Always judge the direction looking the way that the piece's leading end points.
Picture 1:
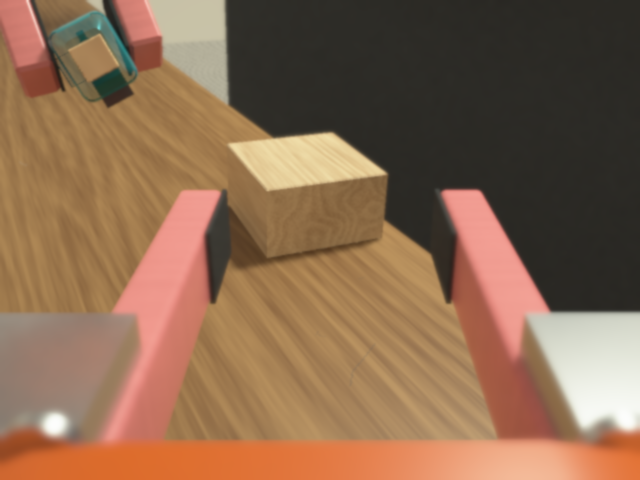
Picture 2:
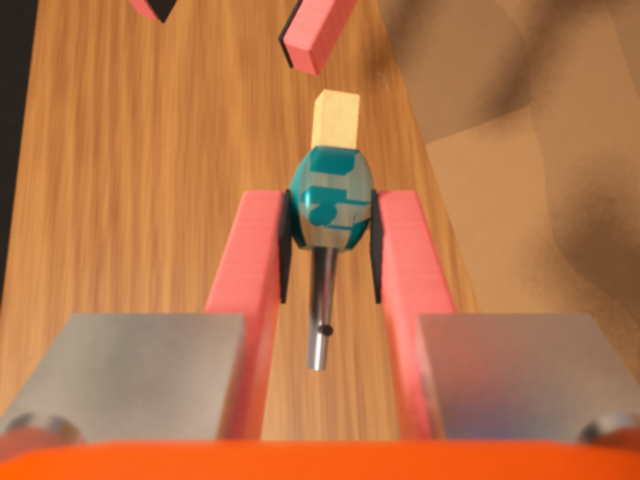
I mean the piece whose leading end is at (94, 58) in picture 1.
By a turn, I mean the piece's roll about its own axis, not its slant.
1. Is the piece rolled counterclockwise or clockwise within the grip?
clockwise

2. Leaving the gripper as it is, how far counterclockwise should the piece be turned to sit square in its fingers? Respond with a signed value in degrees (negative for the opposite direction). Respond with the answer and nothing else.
14
